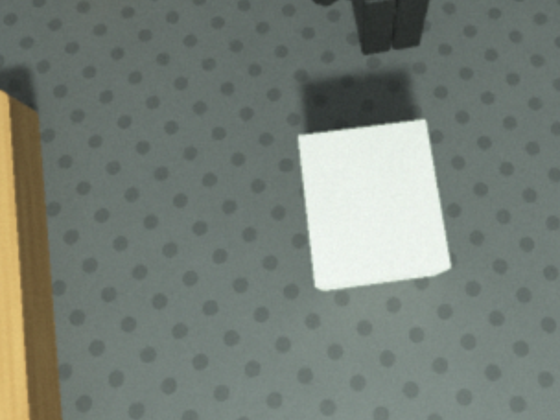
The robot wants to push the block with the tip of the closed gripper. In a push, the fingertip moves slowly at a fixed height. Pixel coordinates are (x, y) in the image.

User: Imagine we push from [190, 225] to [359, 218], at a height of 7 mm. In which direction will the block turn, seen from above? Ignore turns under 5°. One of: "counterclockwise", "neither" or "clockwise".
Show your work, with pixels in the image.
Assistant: In the image, it goes mostly right.
The center of mass is at [371, 210]. Projected to the push's height, it's at [370, 215].
The push's line passes through the center of mass.
Pushing right, through the center of mass, slides it with almost no turn.
Answer: neither
